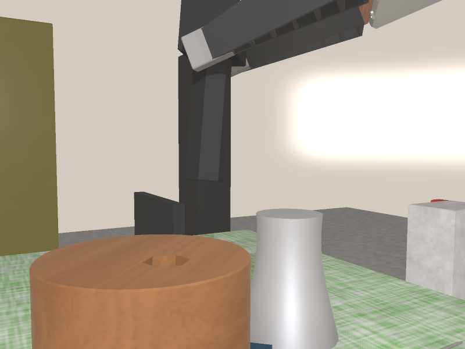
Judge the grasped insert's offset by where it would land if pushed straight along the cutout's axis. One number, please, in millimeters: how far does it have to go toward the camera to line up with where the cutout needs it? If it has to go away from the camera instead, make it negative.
+22.4 mm
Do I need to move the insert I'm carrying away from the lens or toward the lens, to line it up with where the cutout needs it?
I need to move it toward the lens.
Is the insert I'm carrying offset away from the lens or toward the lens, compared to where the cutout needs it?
It's offset away from the lens.
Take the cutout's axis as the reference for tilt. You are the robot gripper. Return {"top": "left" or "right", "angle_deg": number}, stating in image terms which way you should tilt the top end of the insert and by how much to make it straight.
{"top": "left", "angle_deg": 4}
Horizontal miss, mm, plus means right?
22.5 mm
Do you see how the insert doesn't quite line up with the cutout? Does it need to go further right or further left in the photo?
It needs to go further left.
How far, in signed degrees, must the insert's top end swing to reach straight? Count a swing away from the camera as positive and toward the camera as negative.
-5°
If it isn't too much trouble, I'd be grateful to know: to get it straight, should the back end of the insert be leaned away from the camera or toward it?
Toward
